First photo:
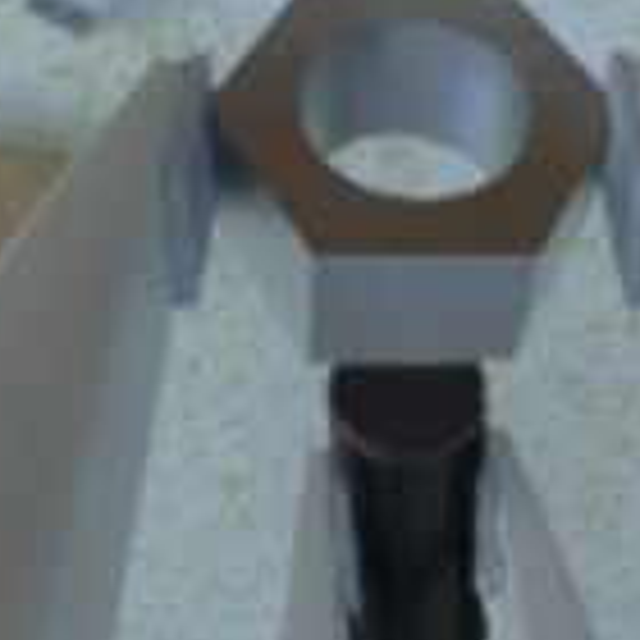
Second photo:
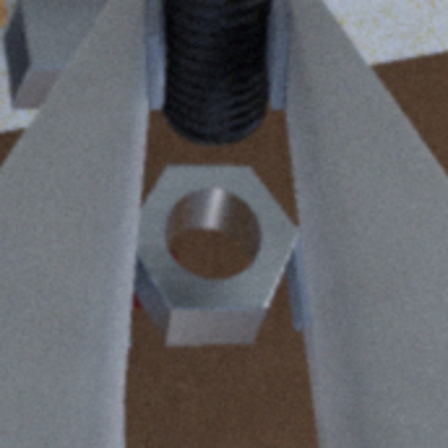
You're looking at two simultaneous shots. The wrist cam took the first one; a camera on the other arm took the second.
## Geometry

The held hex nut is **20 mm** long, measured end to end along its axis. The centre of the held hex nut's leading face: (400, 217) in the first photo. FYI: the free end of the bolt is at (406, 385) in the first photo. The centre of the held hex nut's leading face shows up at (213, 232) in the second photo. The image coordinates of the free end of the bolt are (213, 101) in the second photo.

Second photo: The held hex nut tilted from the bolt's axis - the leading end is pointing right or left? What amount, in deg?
right, 5°
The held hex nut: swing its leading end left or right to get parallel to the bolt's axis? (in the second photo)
left
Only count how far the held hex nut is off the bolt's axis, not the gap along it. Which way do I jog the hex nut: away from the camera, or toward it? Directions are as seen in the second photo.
away
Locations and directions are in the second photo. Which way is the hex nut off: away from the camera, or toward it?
toward
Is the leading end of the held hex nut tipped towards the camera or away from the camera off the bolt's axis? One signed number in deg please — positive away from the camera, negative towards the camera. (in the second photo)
1
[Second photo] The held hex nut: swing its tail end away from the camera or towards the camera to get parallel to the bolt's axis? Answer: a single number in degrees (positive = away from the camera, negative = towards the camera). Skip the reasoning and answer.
1
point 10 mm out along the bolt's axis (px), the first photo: (406, 349)
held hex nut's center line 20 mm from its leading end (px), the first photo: (415, 107)
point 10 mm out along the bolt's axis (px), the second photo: (212, 128)
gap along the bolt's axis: 48.0 mm
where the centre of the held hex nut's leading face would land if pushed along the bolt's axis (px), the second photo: (217, 121)
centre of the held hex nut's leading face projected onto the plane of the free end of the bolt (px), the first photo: (404, 417)
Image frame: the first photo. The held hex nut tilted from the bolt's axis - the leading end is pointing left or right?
left
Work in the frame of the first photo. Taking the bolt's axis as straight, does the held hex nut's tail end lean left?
no
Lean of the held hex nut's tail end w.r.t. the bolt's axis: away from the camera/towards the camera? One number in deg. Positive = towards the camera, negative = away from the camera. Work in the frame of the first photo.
0
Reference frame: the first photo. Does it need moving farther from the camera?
Yes.
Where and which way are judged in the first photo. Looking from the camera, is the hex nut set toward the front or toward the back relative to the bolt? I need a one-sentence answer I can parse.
It is set toward the front.
